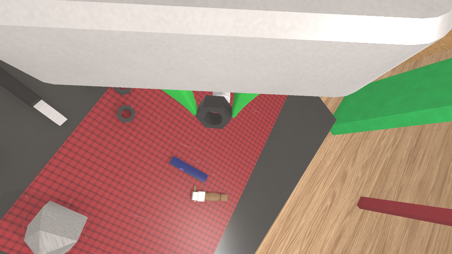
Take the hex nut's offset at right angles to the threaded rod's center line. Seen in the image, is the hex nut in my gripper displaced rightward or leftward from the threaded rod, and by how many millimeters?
Leftward, 4.3 mm
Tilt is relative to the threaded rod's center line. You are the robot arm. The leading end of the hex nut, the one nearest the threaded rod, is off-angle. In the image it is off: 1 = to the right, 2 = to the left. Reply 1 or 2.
1
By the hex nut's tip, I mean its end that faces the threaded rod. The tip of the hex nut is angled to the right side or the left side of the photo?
It is angled to the right side.
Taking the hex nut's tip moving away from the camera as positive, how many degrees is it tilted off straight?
4°
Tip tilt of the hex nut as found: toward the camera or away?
As found, the tip is tilted 4° away from the camera.
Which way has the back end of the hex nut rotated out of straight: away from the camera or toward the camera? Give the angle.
Toward the camera, 4°
